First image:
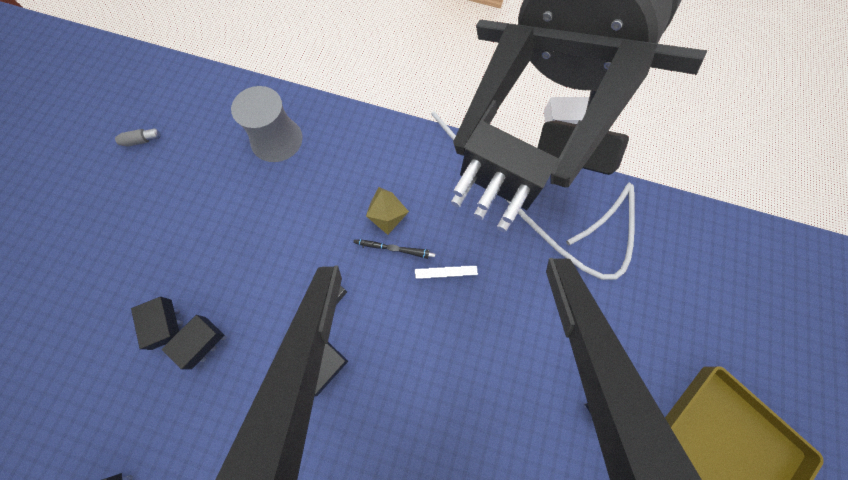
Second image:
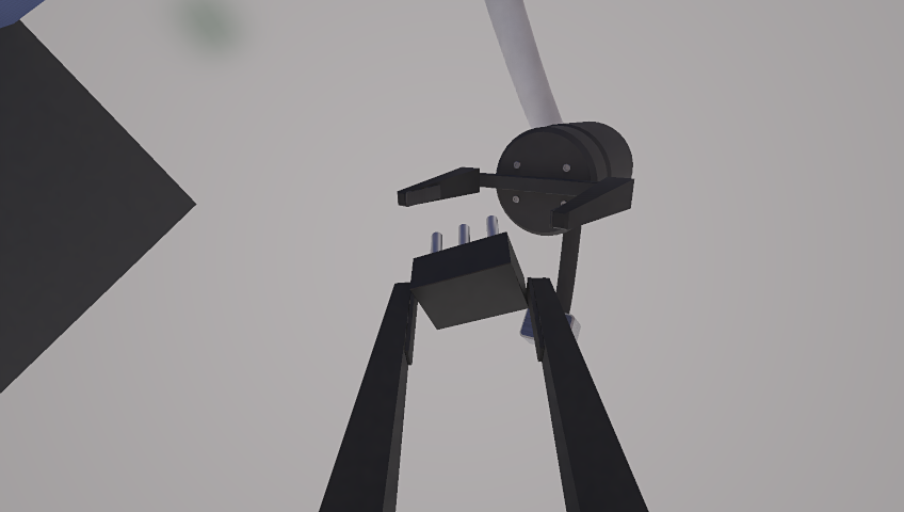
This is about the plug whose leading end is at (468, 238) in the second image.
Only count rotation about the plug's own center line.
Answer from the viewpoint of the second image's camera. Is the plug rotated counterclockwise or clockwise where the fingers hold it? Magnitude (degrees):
18 degrees counterclockwise
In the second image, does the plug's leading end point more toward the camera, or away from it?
away
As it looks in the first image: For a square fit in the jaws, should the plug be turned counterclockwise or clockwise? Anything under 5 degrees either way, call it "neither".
counterclockwise
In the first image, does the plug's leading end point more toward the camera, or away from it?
toward
